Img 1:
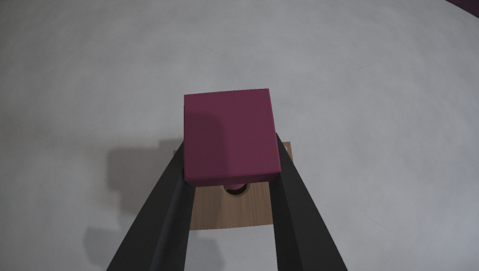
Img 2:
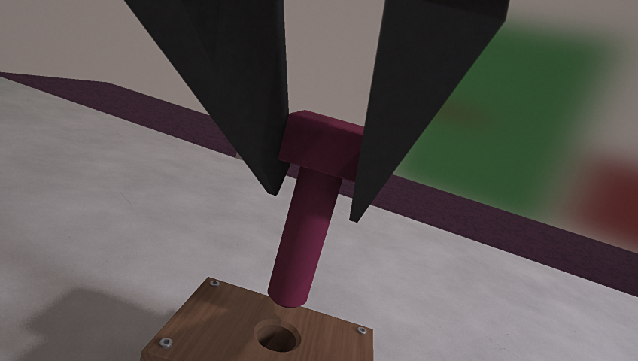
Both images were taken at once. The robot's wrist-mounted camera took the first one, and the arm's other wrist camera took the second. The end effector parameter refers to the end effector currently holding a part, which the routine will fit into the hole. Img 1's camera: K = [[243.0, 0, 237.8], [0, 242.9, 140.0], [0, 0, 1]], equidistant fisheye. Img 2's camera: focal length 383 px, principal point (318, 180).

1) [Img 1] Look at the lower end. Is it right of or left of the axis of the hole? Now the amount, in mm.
left, 0.7 mm
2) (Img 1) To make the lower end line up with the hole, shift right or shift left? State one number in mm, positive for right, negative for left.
0.7
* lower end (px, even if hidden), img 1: (233, 176)
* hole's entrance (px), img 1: (235, 182)
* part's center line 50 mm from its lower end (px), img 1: (231, 151)
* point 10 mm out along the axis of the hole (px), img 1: (234, 179)
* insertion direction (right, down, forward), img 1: [0.00, 0.34, 0.94]
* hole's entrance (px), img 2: (277, 334)
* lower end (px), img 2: (286, 298)
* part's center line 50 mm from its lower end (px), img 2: (319, 179)
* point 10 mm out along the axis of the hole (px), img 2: (283, 313)
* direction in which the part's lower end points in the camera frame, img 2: [-0.26, 0.93, 0.24]
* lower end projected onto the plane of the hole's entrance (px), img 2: (276, 333)
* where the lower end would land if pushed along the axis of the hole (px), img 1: (234, 181)
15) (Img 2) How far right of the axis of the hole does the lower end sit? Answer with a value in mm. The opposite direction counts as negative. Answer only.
-0.6
